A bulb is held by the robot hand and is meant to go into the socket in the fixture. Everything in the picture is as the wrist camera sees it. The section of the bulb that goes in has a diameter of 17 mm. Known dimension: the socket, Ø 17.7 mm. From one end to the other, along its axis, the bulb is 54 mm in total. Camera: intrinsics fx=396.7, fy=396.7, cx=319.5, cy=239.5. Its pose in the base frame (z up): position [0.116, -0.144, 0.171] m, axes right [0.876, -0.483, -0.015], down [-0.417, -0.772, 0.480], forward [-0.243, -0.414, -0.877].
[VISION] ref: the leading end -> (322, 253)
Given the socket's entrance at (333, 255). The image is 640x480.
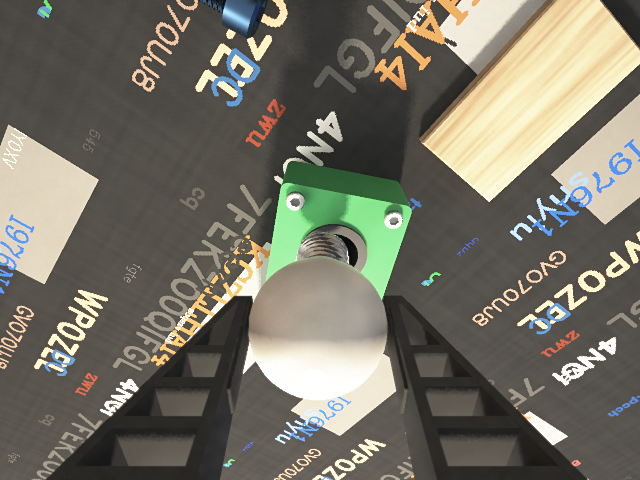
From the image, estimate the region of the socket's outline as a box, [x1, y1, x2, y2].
[308, 234, 358, 276]
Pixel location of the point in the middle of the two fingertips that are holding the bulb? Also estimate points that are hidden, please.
(318, 306)
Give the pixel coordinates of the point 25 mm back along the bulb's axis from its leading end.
(319, 296)
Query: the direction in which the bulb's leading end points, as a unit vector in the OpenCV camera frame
[0.04, -0.45, 0.89]
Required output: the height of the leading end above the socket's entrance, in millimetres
7.4
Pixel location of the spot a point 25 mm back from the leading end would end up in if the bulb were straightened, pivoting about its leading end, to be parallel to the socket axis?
(322, 298)
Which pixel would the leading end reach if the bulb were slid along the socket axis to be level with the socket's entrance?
(323, 242)
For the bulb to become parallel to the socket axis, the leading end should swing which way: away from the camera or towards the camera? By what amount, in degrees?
2 degrees towards
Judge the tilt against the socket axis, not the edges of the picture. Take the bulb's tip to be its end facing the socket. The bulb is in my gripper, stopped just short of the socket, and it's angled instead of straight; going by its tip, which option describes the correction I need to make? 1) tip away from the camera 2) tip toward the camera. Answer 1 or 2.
2
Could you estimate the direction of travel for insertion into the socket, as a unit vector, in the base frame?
[0.00, 0.00, -1.00]
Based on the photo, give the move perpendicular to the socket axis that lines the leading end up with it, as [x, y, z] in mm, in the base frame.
[0.5, -6.6, 0.0]
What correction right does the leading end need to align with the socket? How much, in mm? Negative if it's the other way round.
3.6
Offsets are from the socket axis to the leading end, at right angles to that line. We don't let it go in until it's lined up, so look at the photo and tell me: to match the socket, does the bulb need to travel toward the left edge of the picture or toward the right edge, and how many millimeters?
Toward the right edge, 3.6 mm
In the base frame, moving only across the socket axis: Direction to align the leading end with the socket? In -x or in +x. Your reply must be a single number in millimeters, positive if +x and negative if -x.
0.5
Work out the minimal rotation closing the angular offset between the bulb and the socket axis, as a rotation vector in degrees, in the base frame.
[2, 0, 0]
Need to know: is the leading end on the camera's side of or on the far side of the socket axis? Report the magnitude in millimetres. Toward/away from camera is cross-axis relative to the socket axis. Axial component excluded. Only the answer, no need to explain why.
5.6 mm to the camera's side
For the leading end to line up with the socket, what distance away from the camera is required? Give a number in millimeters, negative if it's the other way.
5.6
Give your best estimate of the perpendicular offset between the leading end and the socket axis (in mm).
6.6
